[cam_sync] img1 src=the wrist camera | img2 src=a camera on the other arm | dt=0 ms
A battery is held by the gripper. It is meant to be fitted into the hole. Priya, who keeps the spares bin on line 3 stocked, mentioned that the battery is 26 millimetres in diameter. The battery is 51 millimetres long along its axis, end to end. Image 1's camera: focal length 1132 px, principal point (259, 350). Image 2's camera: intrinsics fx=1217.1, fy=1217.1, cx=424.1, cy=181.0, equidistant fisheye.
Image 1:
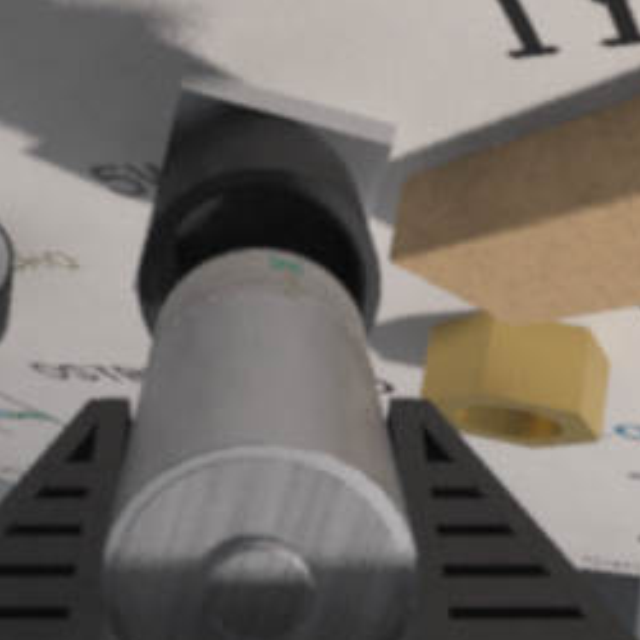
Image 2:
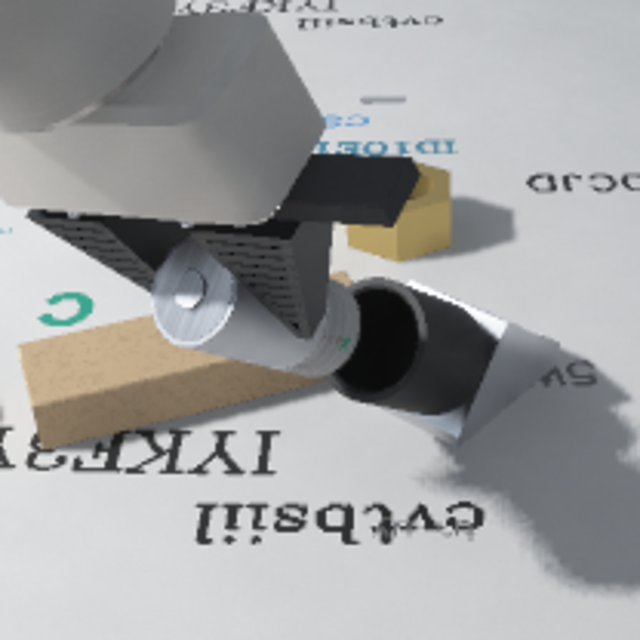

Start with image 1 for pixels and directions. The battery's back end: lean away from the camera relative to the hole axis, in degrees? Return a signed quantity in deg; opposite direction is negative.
0
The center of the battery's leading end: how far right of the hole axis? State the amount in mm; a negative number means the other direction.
0.0
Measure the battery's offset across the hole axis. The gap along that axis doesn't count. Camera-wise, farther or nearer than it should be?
Nearer
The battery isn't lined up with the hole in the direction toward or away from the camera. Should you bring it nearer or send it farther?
Farther
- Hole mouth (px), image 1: (259, 288)
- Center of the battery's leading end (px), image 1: (259, 350)
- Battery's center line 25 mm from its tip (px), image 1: (259, 445)
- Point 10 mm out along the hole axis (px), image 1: (259, 313)
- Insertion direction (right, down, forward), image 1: [0.00, -0.38, 0.92]
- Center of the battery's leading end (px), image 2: (318, 327)
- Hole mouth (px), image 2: (370, 339)
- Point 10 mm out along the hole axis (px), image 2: (350, 333)
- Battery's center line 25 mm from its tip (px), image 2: (259, 310)
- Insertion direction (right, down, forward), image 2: [0.50, 0.26, 0.83]
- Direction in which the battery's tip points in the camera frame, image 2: [0.50, 0.26, 0.83]
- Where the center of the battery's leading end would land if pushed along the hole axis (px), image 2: (370, 342)
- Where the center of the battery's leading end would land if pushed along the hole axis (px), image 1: (259, 283)
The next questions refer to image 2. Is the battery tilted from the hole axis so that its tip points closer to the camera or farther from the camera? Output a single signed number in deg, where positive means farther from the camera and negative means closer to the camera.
0
